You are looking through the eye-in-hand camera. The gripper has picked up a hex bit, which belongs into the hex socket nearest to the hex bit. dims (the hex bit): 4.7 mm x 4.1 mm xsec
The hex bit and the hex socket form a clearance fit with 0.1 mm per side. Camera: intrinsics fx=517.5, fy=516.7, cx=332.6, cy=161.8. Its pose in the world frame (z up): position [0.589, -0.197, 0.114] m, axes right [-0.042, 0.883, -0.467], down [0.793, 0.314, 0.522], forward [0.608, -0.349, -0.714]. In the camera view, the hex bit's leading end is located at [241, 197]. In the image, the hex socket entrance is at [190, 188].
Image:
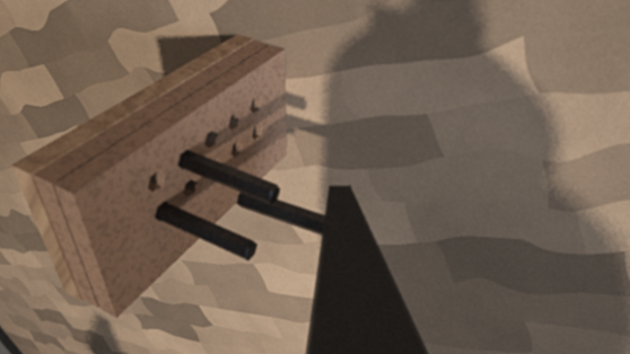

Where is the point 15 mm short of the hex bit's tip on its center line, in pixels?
[297, 216]
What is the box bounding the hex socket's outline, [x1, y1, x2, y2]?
[183, 178, 196, 197]
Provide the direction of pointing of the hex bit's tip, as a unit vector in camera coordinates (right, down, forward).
[-0.90, -0.26, 0.34]
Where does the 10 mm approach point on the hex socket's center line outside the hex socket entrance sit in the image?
[223, 202]
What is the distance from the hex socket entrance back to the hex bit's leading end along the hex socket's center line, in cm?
1.3
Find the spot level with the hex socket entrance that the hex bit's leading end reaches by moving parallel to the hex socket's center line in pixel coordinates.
[197, 179]
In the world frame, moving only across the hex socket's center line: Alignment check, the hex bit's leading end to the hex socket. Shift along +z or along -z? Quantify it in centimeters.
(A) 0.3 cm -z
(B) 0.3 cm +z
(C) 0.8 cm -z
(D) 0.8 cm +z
B
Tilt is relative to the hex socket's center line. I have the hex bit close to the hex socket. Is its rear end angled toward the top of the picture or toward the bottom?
Top
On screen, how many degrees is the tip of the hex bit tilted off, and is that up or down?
3°, down
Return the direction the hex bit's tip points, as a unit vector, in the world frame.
[0.03, -1.00, 0.04]
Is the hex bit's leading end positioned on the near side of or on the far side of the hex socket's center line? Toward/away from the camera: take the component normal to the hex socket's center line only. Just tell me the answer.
Far side
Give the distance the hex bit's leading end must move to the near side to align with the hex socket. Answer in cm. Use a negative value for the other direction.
0.1
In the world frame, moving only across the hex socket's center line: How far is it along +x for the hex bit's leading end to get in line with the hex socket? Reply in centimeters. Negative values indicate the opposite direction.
0.1
